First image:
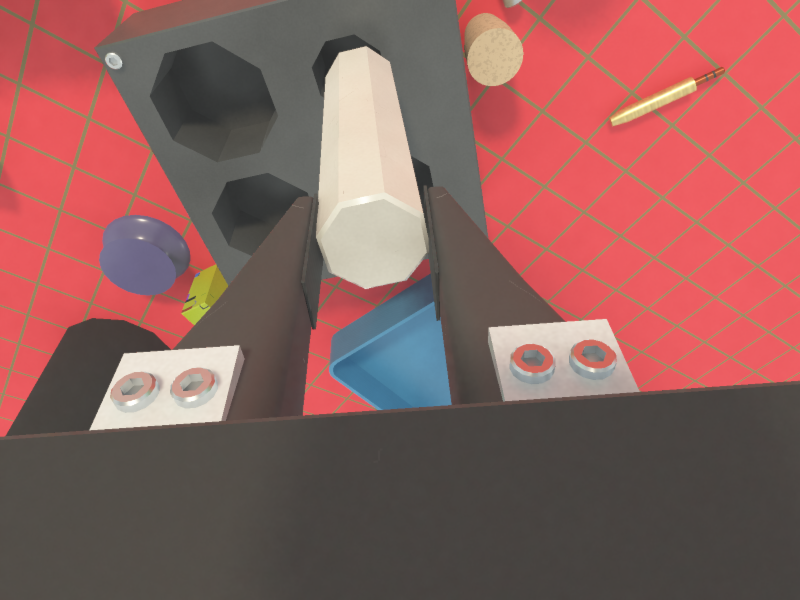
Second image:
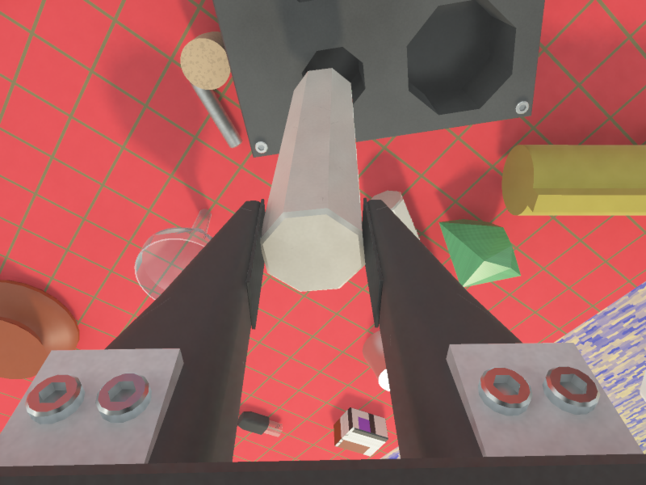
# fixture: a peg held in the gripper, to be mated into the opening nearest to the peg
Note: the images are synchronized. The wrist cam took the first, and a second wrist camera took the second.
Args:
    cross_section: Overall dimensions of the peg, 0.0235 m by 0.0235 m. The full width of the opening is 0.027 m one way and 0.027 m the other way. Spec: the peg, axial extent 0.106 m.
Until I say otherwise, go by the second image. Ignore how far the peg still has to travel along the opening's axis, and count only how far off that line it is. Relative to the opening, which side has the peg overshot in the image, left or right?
Left
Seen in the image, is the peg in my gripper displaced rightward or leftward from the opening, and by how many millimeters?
Leftward, 5.1 mm
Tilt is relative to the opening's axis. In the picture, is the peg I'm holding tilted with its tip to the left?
No
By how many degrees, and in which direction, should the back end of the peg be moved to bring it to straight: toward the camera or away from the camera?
2°, toward the camera
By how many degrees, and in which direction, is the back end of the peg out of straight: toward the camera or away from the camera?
2°, away from the camera
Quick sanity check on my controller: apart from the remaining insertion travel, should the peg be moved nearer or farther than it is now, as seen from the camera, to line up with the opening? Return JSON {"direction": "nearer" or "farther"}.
{"direction": "nearer"}
